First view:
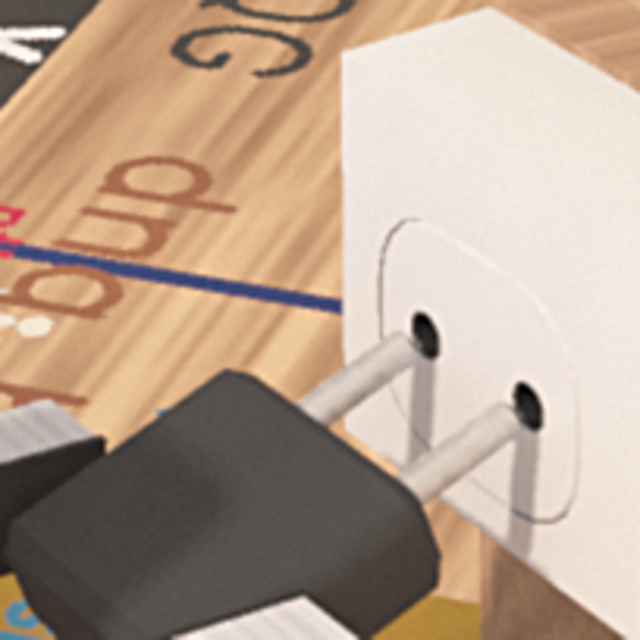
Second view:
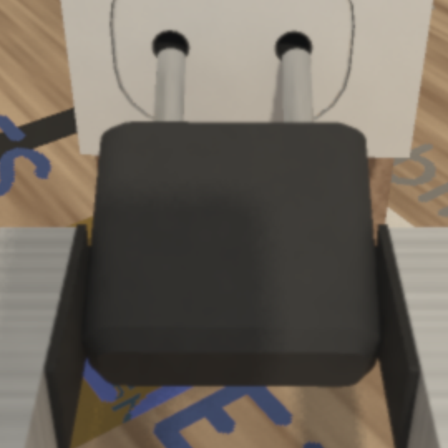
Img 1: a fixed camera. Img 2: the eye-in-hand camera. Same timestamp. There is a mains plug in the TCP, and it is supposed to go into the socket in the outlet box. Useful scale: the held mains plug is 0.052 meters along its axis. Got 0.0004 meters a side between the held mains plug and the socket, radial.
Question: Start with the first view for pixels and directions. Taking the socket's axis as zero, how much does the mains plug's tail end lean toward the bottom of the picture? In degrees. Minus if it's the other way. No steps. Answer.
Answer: 16
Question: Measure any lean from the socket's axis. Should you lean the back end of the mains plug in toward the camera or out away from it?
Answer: toward
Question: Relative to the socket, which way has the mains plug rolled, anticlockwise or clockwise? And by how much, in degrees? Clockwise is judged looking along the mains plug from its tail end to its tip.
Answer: 0°
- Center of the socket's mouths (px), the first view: (476, 370)
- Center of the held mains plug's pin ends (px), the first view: (459, 379)
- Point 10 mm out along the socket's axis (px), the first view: (403, 396)
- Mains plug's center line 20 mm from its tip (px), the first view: (321, 481)
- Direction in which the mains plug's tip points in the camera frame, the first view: [0.79, -0.51, 0.33]
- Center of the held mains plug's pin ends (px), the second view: (233, 56)
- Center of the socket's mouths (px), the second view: (232, 47)
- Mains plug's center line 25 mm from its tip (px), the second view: (233, 192)
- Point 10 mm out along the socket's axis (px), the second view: (231, 80)
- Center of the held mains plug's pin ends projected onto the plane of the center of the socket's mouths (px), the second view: (234, 47)
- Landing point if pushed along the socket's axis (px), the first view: (478, 372)
